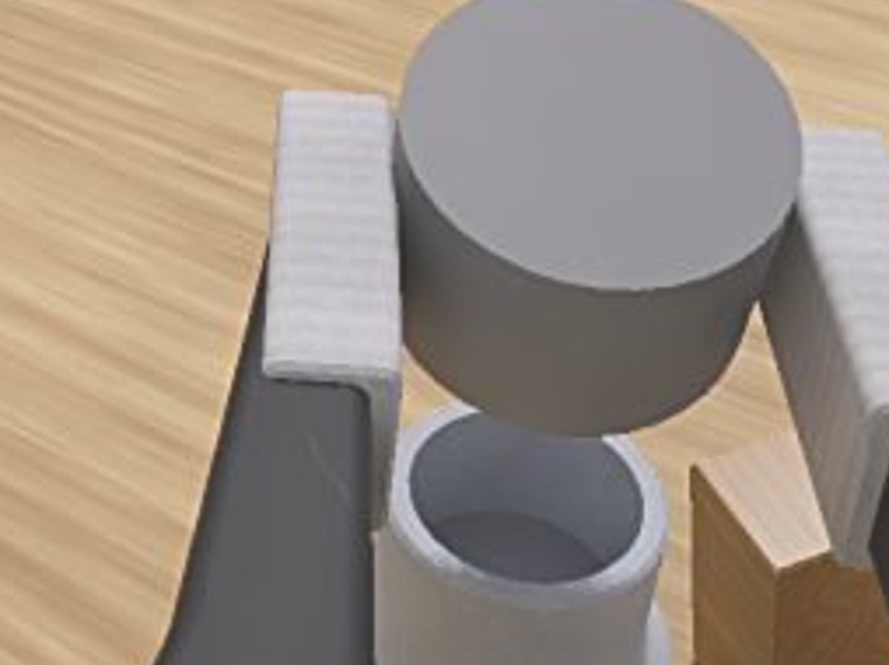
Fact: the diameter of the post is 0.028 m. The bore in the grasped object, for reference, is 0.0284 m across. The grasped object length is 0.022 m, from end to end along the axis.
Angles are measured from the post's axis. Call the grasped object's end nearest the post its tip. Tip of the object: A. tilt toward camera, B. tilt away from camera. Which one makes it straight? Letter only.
A
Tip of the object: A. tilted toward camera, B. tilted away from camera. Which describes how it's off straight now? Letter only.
B
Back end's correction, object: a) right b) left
b
